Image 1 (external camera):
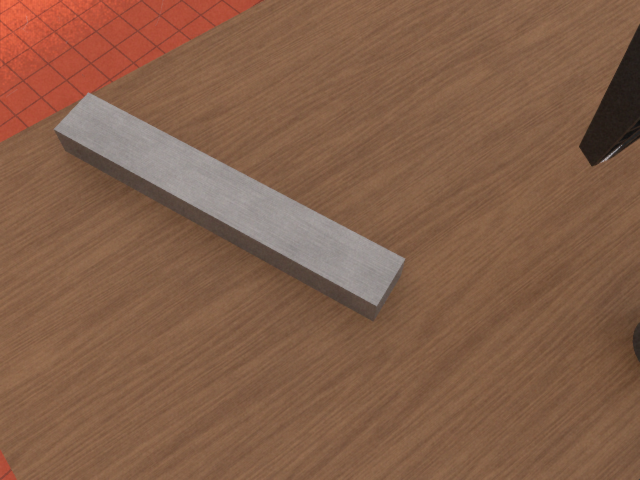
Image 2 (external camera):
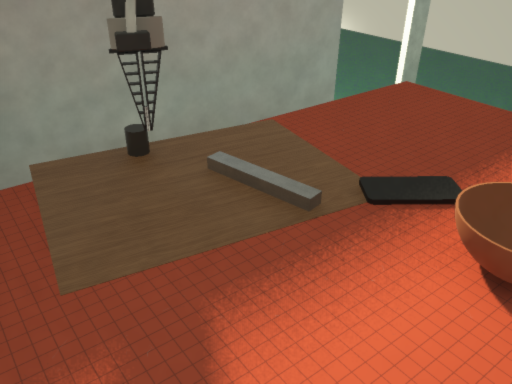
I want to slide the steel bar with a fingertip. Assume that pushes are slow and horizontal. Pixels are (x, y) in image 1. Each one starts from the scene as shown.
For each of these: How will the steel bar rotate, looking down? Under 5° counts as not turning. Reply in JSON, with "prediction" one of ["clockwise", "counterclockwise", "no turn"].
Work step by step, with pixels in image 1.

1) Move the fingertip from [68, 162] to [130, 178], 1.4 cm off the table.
Center of mass: [223, 201]
Looking along the push, its line passes 0.3 cm right of the center of mass.
That leaves almost no lever to turn it.
Answer: {"prediction": "no turn"}

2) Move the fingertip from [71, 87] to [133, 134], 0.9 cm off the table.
Center of mass: [223, 201]
The line of the push goes through the center of mass.
That leaves almost no lever to turn it.
Answer: {"prediction": "no turn"}

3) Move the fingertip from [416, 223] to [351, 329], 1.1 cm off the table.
Center of mass: [223, 201]
Looking along the push, its line passes 10.2 cm left of the center of mass.
Pushing on the left turns it clockwise.
Answer: {"prediction": "clockwise"}

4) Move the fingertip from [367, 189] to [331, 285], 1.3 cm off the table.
Center of mass: [223, 201]
Looking along the push, its line passes 7.6 cm left of the center of mass.
Pushing on the left turns it clockwise.
Answer: {"prediction": "clockwise"}

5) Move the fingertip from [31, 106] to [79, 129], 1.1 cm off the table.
Center of mass: [223, 201]
Looking along the push, its line passes 0.1 cm left of the center of mass.
That leaves almost no lever to turn it.
Answer: {"prediction": "no turn"}

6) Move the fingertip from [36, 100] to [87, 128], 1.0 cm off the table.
Center of mass: [223, 201]
The line of the push goes through the center of mass.
That leaves almost no lever to turn it.
Answer: {"prediction": "no turn"}
